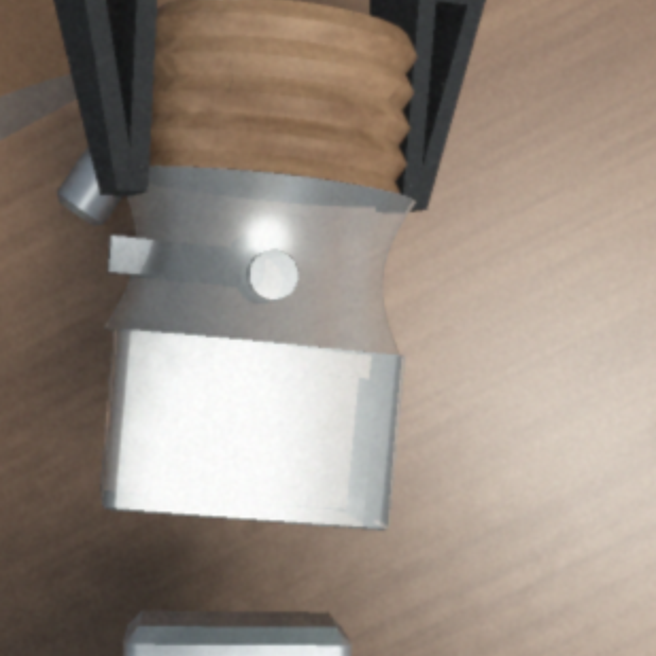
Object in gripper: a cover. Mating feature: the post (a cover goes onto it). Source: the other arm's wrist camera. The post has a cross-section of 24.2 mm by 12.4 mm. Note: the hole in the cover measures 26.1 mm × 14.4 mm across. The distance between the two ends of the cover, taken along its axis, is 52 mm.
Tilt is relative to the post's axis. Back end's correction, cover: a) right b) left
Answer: b
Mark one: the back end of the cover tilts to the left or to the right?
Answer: right
